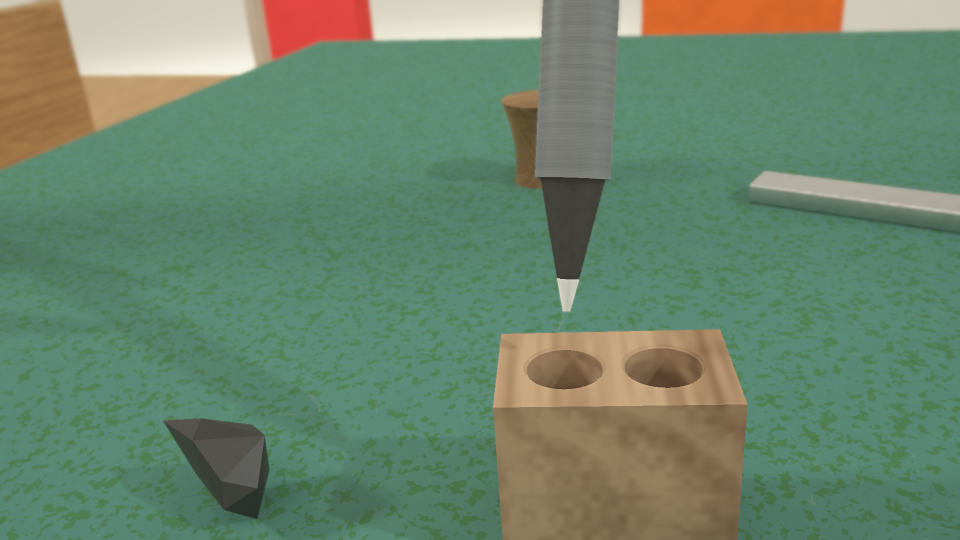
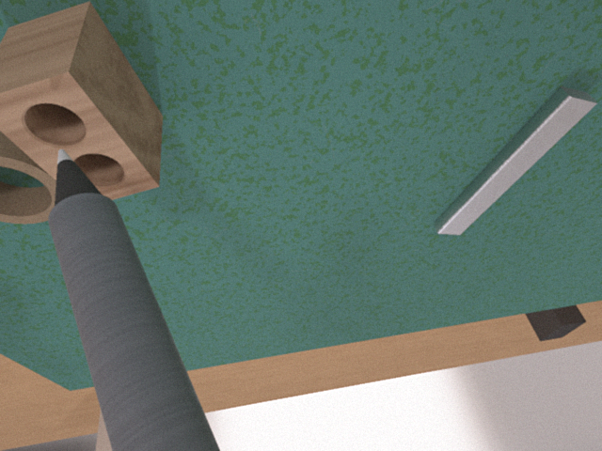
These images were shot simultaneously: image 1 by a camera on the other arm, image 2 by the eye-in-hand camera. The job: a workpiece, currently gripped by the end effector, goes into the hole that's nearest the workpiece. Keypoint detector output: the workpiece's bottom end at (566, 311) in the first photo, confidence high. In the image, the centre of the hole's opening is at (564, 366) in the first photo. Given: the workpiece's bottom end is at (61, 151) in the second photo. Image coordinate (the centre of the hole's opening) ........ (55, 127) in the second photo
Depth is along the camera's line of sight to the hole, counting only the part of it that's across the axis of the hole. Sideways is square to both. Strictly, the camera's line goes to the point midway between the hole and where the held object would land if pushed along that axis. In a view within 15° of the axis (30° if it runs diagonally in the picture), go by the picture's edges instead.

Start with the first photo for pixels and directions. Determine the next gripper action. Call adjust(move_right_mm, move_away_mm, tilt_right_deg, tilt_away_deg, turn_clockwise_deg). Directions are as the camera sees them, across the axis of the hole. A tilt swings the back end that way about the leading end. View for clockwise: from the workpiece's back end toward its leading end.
adjust(-0.8, -3.4, -4, -21, 0)
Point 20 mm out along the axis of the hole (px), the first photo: (561, 278)
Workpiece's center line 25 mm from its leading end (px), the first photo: (572, 187)
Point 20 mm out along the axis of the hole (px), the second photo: (41, 176)
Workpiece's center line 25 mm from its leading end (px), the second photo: (83, 212)
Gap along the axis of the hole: 11.0 mm
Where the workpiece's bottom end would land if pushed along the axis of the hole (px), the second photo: (68, 125)
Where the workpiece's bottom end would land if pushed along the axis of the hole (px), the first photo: (567, 358)
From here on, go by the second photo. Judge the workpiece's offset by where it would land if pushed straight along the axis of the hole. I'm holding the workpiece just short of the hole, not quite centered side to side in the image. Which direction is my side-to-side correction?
Leftward.
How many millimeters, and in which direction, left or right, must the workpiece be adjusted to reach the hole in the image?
2.9 mm, left
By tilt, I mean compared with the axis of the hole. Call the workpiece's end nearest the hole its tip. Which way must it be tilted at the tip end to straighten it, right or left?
right
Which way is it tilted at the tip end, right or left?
left
